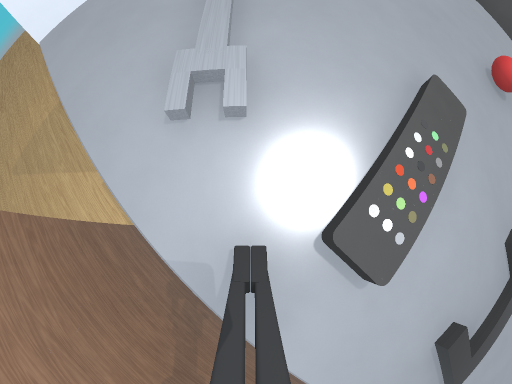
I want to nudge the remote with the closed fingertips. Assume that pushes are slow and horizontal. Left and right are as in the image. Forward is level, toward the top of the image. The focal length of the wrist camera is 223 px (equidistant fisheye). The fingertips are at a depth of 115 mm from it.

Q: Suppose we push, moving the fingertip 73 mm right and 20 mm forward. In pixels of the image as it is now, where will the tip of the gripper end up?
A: (373, 213)

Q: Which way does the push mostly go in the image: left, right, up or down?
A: right

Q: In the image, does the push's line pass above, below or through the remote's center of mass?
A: Below it

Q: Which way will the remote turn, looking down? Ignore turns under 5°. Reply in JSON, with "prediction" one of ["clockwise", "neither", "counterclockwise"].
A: {"prediction": "counterclockwise"}

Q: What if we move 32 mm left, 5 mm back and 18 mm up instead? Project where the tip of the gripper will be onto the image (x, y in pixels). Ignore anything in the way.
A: (182, 264)

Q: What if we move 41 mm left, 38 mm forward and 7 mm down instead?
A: (180, 184)
